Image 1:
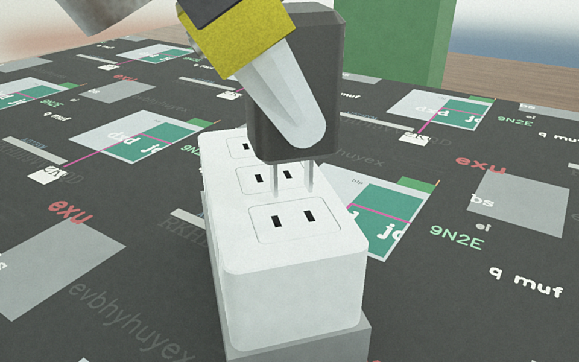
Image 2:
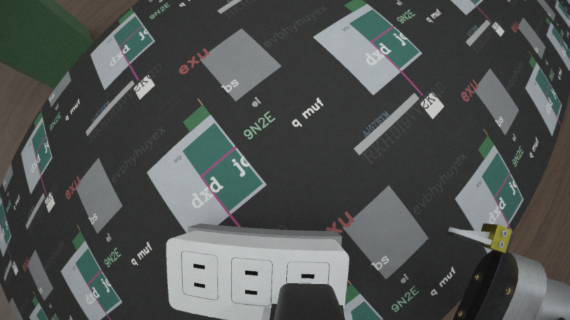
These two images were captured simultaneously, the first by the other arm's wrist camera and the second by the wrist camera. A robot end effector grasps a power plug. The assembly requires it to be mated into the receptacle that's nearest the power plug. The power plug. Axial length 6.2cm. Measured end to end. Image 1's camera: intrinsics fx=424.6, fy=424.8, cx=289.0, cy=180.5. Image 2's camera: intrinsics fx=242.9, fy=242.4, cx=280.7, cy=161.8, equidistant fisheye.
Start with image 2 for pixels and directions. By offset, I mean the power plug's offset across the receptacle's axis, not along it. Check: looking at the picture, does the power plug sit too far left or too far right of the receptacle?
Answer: Too far left
